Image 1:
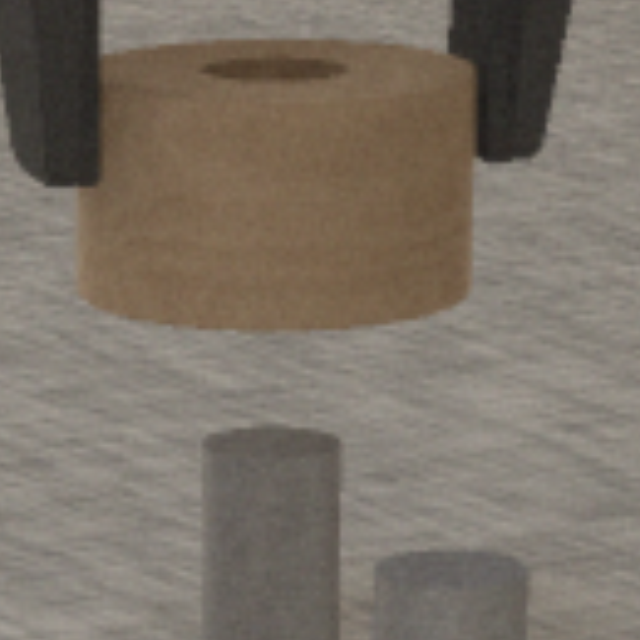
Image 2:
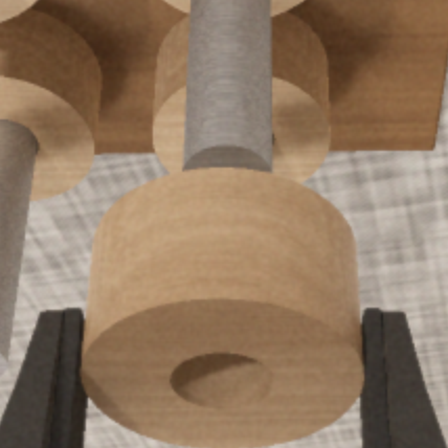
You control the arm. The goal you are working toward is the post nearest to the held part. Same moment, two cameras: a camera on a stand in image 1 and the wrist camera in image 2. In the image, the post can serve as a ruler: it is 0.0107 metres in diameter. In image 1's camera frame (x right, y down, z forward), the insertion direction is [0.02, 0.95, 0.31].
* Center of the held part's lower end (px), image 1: (273, 291)
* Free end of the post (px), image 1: (271, 442)
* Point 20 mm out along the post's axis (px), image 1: (273, 184)
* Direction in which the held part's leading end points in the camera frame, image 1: [0.02, 0.95, 0.31]
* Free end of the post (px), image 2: (227, 176)
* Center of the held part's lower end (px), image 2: (225, 256)
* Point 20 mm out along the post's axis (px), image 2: (224, 313)
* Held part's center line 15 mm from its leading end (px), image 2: (223, 366)
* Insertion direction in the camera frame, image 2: [0.00, -0.85, 0.52]
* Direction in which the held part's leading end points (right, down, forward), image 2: [0.00, -0.85, 0.53]
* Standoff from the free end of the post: 11.8 mm
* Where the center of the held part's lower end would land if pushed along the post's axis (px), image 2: (226, 177)
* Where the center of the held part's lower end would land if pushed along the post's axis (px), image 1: (271, 443)
